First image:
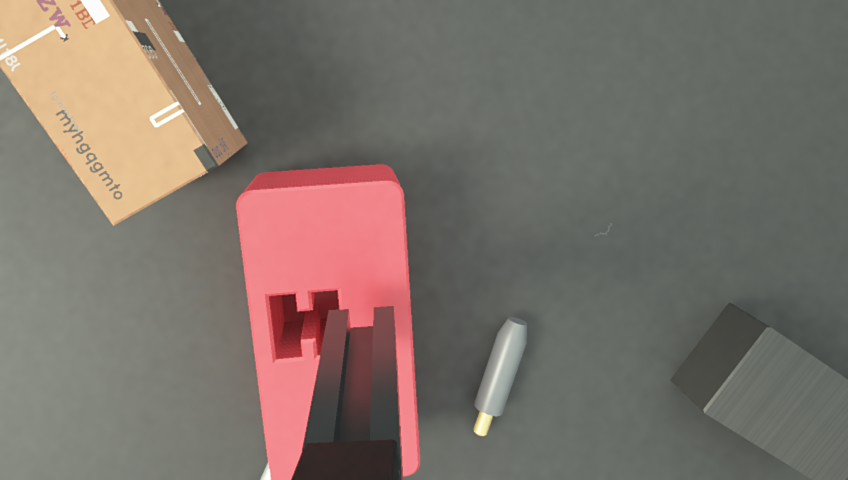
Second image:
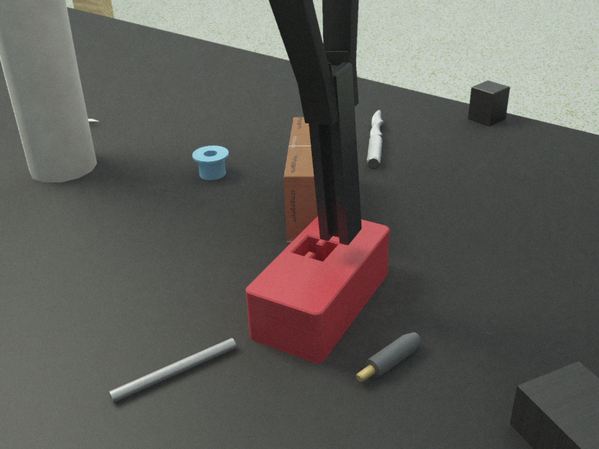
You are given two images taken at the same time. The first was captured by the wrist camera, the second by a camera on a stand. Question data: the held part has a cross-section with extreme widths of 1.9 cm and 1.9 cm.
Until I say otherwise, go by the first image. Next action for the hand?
Tilt the held part's rear end 3° right and 3° towards the camera, pivoting on its tip. Shift the held part 17.6 mm left and 2.6 mm away from the camera. Then slide it straight in.
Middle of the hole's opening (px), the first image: (306, 326)
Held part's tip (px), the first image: (363, 336)
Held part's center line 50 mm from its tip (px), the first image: (358, 428)
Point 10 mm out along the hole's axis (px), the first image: (304, 338)
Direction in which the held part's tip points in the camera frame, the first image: [-0.06, -0.29, 0.96]
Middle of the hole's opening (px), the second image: (315, 247)
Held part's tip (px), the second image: (341, 235)
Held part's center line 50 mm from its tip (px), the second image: (335, 162)
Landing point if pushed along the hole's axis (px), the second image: (341, 254)
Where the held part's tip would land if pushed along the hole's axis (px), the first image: (362, 319)
